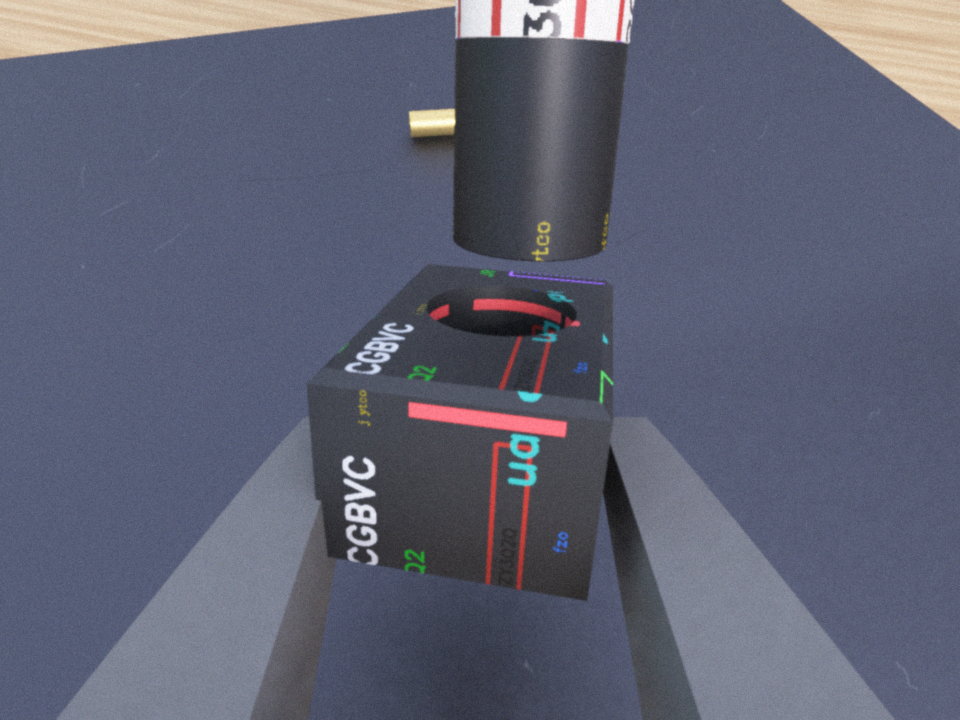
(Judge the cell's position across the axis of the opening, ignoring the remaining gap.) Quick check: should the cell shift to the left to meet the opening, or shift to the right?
It should shift to the left.
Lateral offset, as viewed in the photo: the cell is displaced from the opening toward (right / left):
Right
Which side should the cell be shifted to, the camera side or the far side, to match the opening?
The far side, 6 mm.
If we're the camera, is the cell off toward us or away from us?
toward us
